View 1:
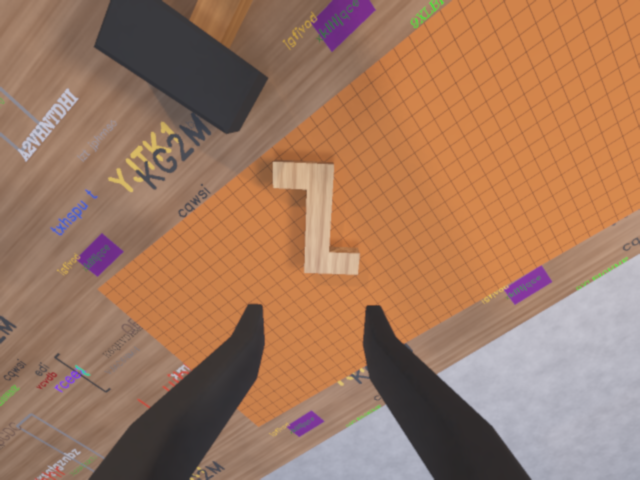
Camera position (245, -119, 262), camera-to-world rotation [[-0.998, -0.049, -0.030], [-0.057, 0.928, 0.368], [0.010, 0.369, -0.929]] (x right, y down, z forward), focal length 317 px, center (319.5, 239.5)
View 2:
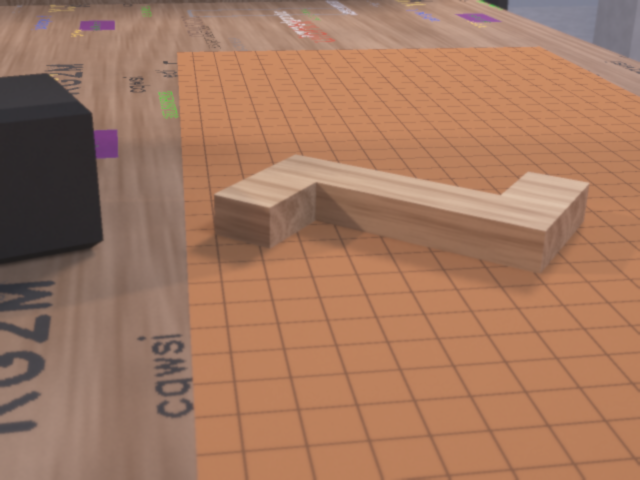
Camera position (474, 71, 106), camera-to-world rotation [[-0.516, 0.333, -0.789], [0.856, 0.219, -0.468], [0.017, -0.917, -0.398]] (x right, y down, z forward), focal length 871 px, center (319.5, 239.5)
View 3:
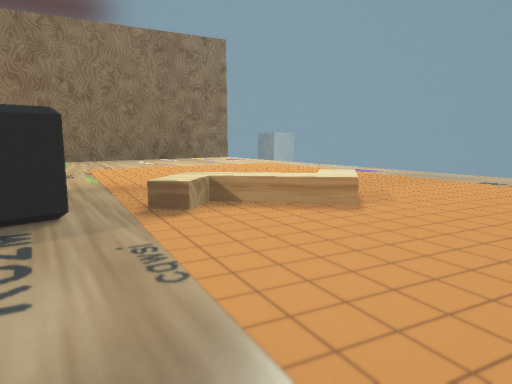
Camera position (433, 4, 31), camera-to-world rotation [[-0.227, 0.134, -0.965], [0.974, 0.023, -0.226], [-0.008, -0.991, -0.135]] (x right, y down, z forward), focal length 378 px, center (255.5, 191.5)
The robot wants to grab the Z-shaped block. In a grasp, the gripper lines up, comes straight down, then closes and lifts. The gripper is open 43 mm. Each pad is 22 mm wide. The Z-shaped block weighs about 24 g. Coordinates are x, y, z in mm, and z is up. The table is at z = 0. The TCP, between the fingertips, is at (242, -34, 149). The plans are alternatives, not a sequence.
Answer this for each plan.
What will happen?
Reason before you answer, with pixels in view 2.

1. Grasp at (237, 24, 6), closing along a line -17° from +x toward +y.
Open fingertips: (557, 270) and (639, 230)
Their height above the table: 6 mm
Way in: clear.
The fingers overlap it by 7 mm from their tips.
They only catch its edge, so the first finger pushes it aside.
Answer: A finger catches its edge, and pushes it aside.

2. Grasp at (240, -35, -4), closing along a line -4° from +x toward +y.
Open fingertips: (373, 264) and (440, 221)
Their height above the table: -4 mm
Way in: a finger hits the table at (416, 205).
Answer: A finger hits the table on the way in.

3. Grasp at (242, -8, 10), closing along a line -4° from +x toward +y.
Open fingertips: (457, 241) and (519, 198)
Their height above the table: 10 mm
Way in: a finger hits the Z-shaped block at (552, 198).
Answer: A finger hits the Z-shaped block on the way in.

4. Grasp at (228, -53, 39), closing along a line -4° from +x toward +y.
Open fingertips: (342, 105) and (412, 79)
Their height above the table: 39 mm
Way in: clear.
Between the pads: nothing. They close 26 mm short of it.
Answer: The fingers miss it, and close on air.

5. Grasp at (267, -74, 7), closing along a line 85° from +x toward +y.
Open fingertips: (207, 193) and (315, 225)
Their height above the table: 7 mm
Way in: clear.
The fingers overlap it by 6 mm from their tips.
Width at the pads: 21 mm
Once gripped, the pads press on it head-on.
Weight: about 24 g
Center of mass: (405, 208), 47 mm horizontally from the middle of where it's gripped
The pads can hold that.
Answer: It's held firmly, and lifts cleanly.

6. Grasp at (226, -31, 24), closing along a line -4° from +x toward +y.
Open fingertips: (411, 165) and (474, 133)
Their height above the table: 24 mm
Way in: clear.
Between the pads: nothing. They close 10 mm short of it.
Answer: The fingers miss it, and close on air.

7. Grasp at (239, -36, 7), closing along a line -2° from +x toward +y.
Open fingertips: (373, 227) and (436, 187)
Their height above the table: 7 mm
Way in: clear.
The fingers overlap it by 6 mm from their tips.
Width at the pads: 20 mm
Once gripped, the pads press on it head-on.
Weight: about 24 g
Center of mass: (405, 208), 1 mm horizontally from the middle of where it's gripped
The pads can hold that.
Answer: It's held firmly, and lifts cleanly.

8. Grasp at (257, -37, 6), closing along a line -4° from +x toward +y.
Open fingertips: (339, 253) and (414, 208)
Their height above the table: 6 mm
Way in: a finger hits the Z-shaped block at (443, 192).
Answer: A finger hits the Z-shaped block on the way in.
